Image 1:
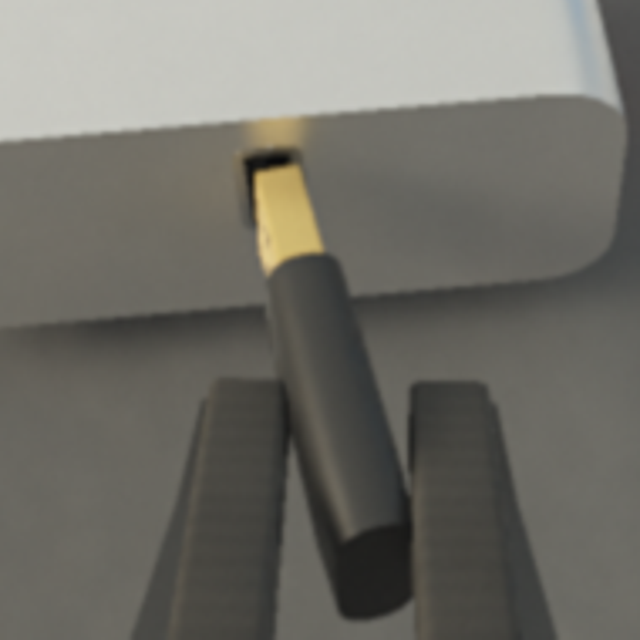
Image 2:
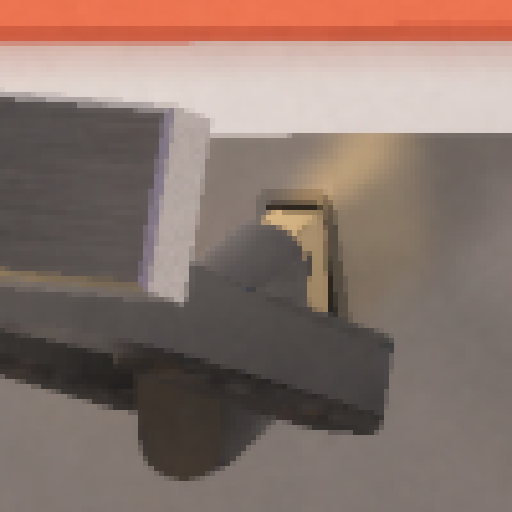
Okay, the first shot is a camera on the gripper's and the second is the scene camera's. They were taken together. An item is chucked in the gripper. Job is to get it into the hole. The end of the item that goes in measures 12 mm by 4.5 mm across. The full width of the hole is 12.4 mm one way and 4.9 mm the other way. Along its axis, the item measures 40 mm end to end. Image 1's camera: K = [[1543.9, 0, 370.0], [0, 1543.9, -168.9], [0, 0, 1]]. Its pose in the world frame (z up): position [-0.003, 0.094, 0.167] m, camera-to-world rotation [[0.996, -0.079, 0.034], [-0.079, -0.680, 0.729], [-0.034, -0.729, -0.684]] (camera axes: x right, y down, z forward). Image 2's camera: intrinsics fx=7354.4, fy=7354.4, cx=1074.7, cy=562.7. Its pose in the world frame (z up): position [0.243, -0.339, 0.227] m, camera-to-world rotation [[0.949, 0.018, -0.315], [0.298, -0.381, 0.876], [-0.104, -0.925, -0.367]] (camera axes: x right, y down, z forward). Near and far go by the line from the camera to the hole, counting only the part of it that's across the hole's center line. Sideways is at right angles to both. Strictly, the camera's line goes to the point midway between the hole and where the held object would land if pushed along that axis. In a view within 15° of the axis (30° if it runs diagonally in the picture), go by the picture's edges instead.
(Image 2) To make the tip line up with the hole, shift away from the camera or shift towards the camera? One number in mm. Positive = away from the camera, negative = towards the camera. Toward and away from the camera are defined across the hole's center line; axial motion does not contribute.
1

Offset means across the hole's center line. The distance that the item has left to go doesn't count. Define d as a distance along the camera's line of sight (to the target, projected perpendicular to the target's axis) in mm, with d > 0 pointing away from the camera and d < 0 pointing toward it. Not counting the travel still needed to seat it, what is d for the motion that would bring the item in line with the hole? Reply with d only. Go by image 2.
1

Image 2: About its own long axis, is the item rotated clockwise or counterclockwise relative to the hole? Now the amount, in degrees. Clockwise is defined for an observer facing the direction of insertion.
clockwise, 2.8°

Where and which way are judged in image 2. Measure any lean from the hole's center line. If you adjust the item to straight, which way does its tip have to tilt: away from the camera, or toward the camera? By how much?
Toward the camera, 12.6 degrees

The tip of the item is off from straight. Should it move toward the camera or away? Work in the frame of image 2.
toward
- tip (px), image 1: (279,208)
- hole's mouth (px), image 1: (271,189)
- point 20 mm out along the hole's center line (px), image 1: (278,370)
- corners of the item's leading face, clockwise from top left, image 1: (254,171), (298,163), (302,243), (260,251)
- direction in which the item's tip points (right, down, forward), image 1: [-0.25, -0.56, 0.79]
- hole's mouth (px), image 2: (304,272)
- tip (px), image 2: (301,281)
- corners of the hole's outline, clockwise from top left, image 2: (266,201), (320,202), (341,342), (288,341)
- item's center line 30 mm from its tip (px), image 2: (210,364)
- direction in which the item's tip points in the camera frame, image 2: [0.14, -0.26, 0.96]
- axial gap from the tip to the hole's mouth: 2 mm
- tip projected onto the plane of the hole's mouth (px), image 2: (312,271)
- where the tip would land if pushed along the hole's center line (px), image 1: (278,188)

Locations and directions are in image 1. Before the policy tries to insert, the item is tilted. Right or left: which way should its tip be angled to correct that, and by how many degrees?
Right, 9.7 degrees
